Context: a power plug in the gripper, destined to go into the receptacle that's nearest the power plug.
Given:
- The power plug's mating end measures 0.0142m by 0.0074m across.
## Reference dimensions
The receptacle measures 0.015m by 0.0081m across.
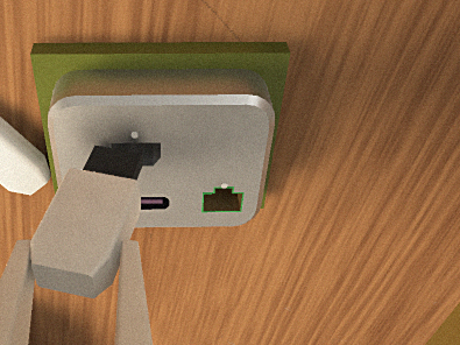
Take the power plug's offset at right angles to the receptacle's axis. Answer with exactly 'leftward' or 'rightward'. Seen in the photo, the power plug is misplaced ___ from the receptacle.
leftward
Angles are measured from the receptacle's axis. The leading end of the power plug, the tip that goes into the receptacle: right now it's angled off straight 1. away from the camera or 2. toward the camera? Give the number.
2
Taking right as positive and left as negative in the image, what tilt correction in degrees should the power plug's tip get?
-15°
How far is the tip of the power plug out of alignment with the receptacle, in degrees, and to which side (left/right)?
15 degrees, right
